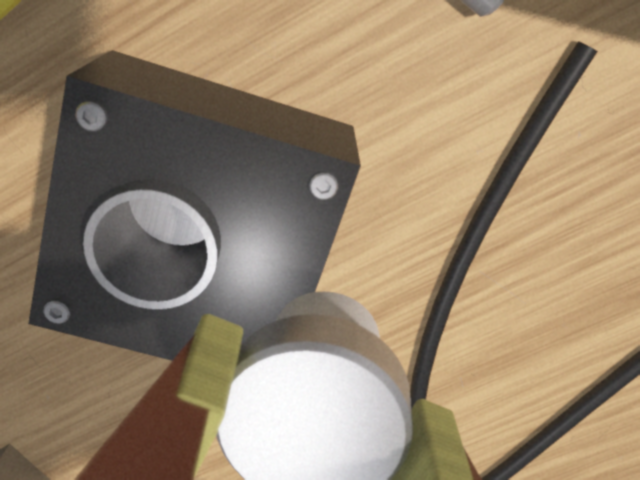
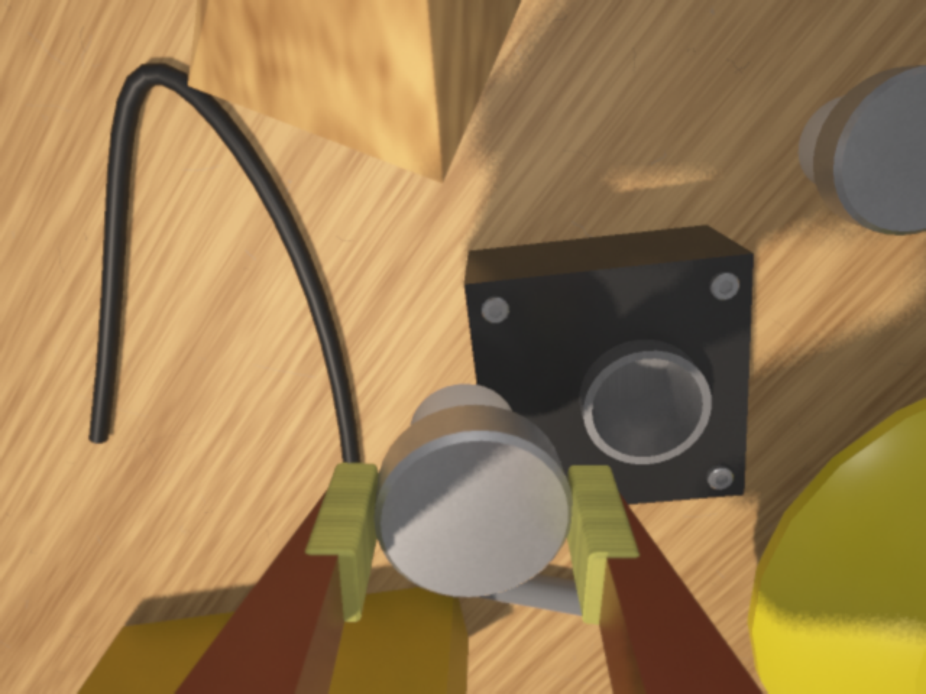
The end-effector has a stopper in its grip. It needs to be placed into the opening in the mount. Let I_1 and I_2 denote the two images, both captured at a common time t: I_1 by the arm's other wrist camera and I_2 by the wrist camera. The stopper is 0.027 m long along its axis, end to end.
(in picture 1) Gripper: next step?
Tilt the stopper's rear end 6° right, pivoting on its leading end. Move the stopper 34.9 mm left and 5.6 mm to the near side. Then push it straight in.
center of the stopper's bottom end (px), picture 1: (325, 339)
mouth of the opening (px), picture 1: (150, 252)
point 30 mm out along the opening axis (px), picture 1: (102, 343)
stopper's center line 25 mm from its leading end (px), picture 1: (311, 425)
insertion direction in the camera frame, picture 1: [0.00, -0.42, 0.91]
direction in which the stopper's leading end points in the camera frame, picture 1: [0.09, -0.37, 0.92]
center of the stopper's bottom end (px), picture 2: (463, 432)
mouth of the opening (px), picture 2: (647, 409)
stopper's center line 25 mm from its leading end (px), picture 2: (474, 516)
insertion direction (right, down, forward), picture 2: [0.02, -0.36, 0.93]
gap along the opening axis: 8.3 mm
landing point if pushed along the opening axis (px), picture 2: (464, 411)
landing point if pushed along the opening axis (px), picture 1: (325, 315)
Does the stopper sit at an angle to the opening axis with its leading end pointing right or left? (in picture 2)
left
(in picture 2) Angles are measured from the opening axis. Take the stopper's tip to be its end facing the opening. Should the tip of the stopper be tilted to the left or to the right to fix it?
The tip should be tilted to the right.
